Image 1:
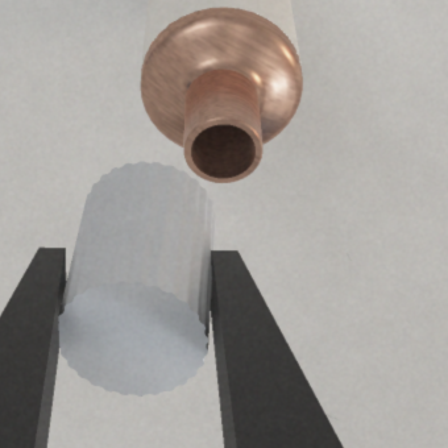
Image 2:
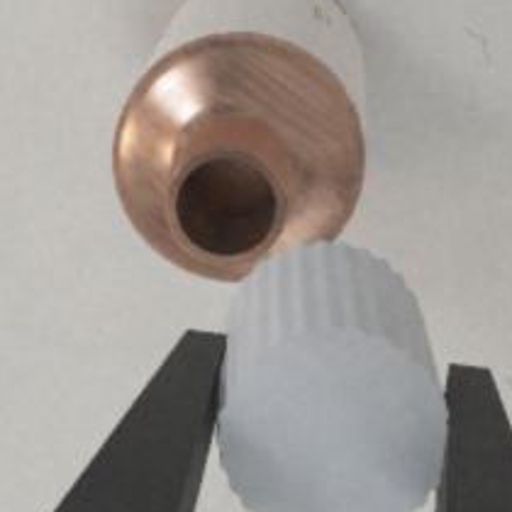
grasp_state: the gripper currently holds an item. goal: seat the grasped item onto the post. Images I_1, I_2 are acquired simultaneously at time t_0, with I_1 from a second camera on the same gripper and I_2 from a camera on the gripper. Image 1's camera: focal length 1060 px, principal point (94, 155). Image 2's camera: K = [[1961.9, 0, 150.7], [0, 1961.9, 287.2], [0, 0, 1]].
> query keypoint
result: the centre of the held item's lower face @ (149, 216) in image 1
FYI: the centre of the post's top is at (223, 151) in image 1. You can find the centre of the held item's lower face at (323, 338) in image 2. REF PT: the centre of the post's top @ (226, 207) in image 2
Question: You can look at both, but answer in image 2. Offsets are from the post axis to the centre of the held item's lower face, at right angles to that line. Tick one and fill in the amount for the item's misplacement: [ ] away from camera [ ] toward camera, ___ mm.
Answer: Away from camera, 4.9 mm
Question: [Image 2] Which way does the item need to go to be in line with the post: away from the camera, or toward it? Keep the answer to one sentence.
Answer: It needs to go toward the camera.
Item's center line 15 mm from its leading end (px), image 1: (140, 278)
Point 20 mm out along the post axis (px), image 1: (225, 218)
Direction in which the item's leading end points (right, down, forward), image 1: [0.13, -0.54, 0.83]
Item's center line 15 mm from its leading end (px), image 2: (328, 388)
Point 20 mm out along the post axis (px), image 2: (214, 254)
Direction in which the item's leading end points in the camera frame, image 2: [0.05, -0.29, 0.96]
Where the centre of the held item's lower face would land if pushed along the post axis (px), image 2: (327, 263)
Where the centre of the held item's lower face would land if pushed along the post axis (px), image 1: (155, 124)
